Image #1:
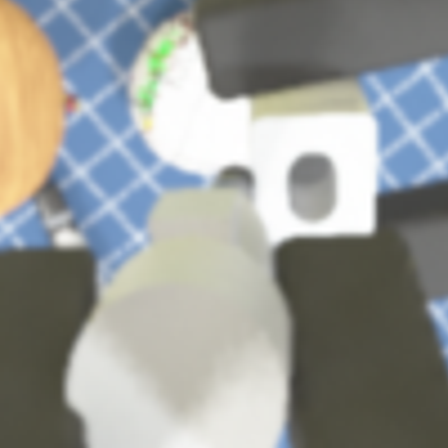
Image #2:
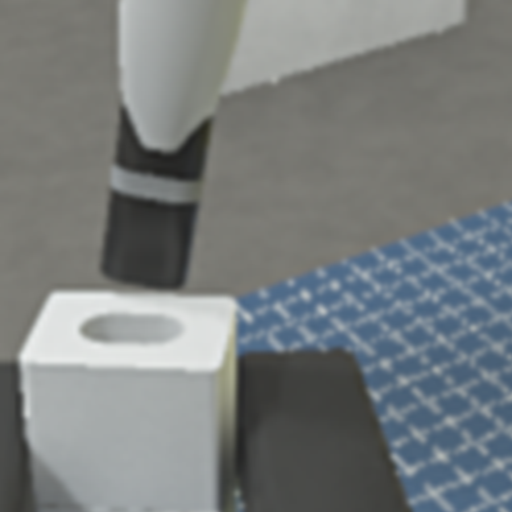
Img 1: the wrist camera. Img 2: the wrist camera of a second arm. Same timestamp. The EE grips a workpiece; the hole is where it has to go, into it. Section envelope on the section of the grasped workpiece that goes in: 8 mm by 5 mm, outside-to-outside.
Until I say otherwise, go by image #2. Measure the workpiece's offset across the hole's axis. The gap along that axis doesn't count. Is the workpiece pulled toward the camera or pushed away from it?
pushed

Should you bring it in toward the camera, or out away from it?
In toward the camera

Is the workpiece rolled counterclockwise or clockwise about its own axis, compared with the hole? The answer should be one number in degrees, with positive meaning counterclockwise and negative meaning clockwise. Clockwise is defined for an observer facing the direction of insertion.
0.0

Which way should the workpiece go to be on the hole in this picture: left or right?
left

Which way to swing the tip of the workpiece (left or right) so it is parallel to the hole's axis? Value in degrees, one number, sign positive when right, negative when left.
10.0

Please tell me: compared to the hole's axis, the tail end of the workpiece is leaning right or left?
right
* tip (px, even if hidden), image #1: (236, 196)
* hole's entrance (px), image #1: (312, 187)
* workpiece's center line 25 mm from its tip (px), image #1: (219, 250)
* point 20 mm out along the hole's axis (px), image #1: (326, 259)
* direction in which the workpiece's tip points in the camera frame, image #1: [0.10, -0.25, 0.96]
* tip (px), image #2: (143, 277)
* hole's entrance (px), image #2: (131, 328)
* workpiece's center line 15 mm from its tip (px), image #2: (167, 114)
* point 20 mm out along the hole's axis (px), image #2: (120, 98)
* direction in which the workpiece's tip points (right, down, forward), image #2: [-0.13, 0.90, 0.41]
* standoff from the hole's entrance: 0.8 mm
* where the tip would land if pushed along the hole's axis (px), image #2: (143, 286)
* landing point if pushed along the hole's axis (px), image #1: (235, 193)

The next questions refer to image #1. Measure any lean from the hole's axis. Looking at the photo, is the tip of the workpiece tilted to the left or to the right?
To the right.

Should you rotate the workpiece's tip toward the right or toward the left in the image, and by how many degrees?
Toward the left, 3.6°

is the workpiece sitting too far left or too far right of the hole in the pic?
too far left
